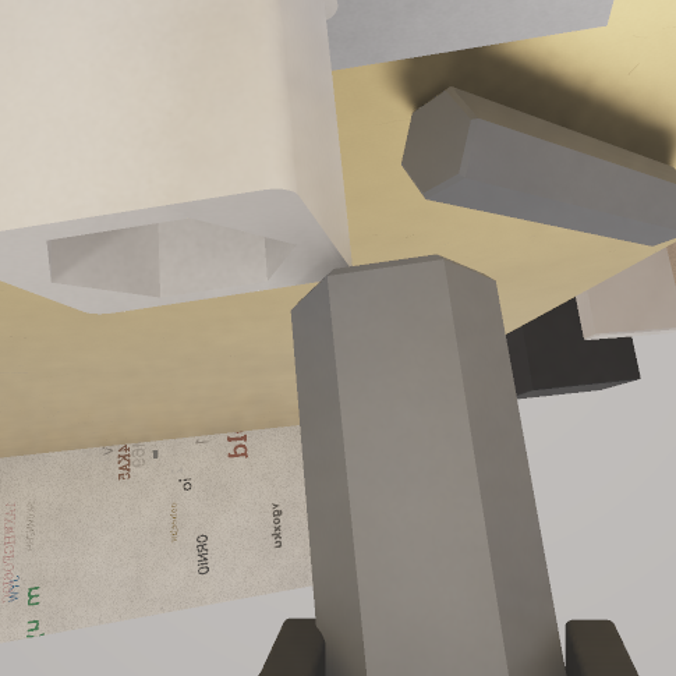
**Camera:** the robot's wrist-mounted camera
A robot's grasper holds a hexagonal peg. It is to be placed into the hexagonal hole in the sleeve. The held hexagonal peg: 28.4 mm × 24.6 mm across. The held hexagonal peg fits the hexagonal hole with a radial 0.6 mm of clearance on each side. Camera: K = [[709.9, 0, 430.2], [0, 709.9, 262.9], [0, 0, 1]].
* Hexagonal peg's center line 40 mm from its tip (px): [433, 604]
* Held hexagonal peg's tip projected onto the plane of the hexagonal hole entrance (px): [390, 269]

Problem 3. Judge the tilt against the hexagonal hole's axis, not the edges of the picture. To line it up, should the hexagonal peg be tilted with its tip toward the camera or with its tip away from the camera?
Tilt it 2.4° with its tip toward the camera.

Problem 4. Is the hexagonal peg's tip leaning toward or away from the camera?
It's leaning away from the camera.
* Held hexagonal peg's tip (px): [392, 287]

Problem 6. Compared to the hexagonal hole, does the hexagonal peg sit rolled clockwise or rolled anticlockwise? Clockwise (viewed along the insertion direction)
Clockwise

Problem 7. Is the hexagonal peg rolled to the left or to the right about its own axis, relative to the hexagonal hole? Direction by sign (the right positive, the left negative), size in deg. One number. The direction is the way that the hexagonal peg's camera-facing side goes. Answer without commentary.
3.3
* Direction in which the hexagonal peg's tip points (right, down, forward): [-0.14, -0.94, 0.32]
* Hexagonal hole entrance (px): [172, 263]

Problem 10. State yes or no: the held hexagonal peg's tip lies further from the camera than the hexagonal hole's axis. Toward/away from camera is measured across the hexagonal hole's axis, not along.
Yes
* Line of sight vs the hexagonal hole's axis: 72.2°
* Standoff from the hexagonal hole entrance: 2.5 mm
